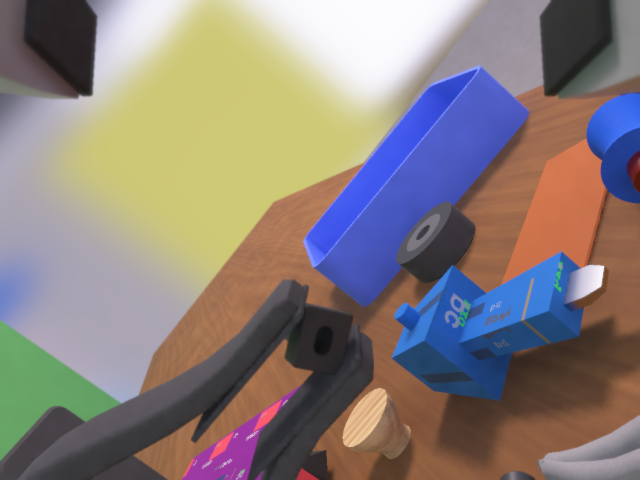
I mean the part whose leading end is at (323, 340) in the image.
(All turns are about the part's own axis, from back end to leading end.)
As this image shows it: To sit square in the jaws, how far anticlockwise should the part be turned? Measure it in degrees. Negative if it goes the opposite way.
-24
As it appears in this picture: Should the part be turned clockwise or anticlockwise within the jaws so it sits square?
Clockwise
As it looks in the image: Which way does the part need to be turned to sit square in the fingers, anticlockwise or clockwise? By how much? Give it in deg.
24° clockwise
